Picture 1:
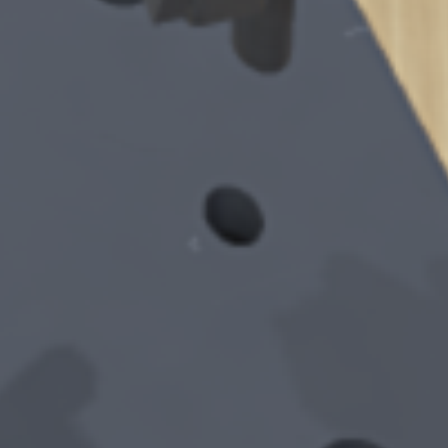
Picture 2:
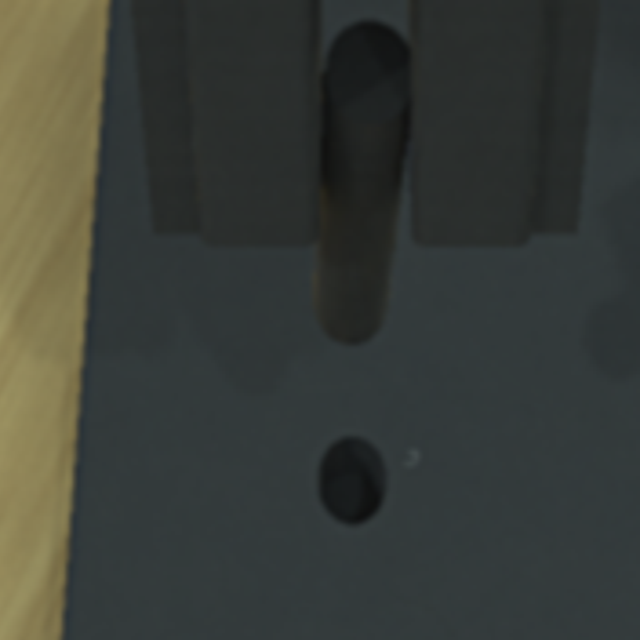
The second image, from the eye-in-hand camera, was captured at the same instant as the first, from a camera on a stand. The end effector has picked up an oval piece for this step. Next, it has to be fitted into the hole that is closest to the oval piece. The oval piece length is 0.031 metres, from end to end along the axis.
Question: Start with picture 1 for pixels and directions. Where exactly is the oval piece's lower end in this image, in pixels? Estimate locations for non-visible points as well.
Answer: (261, 42)
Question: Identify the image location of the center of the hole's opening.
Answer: (233, 216)
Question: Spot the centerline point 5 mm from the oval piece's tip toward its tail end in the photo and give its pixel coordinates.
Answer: (263, 13)
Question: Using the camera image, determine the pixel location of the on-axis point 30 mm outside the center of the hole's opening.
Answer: (250, 48)
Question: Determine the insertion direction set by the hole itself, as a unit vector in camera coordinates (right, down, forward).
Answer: [0.05, 0.61, 0.79]
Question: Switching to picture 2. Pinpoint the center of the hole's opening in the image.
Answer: (352, 480)
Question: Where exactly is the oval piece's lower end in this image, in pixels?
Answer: (350, 297)
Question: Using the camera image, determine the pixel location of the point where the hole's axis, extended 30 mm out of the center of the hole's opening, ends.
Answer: (358, 325)
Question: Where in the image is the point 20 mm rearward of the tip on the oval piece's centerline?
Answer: (362, 159)
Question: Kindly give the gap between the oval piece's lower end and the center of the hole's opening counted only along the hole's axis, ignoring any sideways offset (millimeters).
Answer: 32.2
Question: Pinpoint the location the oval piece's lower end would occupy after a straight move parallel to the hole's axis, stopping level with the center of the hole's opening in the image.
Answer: (345, 467)
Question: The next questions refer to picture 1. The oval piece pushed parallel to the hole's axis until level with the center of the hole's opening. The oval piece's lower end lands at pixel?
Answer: (242, 223)
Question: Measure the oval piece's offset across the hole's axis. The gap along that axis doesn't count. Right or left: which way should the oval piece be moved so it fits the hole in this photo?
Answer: left
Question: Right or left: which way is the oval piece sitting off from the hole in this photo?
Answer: right
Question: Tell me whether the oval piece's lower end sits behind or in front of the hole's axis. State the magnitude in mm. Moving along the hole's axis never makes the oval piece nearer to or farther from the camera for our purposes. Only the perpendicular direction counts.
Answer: 0.9 mm in front
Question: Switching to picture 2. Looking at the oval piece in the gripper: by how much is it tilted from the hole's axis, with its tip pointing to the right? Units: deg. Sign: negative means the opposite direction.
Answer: -2
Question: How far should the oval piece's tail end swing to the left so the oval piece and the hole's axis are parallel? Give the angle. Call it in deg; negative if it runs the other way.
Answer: 2
